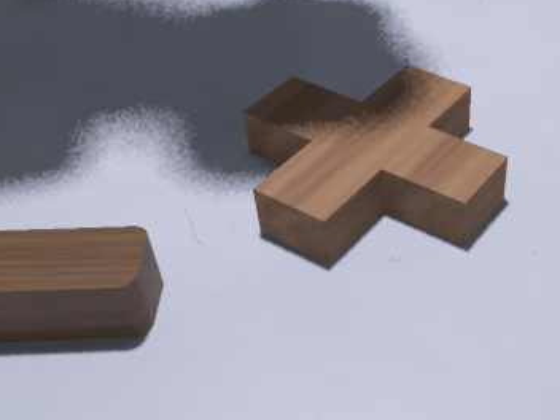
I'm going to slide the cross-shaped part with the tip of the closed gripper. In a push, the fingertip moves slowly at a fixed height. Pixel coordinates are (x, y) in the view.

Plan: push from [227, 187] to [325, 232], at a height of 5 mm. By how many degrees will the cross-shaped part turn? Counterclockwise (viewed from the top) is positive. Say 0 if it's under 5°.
28
